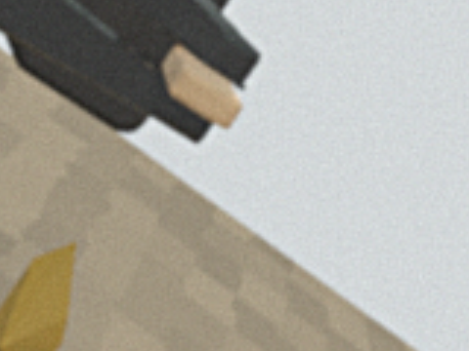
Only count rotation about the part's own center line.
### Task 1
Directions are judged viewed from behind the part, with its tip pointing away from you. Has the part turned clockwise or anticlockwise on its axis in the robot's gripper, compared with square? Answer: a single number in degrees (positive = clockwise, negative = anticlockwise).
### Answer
2
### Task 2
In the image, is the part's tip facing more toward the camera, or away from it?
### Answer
Toward
